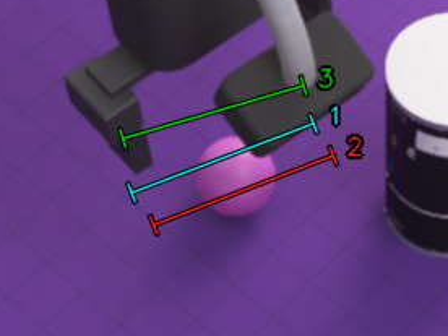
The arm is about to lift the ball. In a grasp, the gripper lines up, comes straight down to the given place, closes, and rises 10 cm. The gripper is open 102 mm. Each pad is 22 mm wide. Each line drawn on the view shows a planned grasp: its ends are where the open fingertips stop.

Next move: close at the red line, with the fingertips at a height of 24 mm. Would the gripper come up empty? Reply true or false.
false
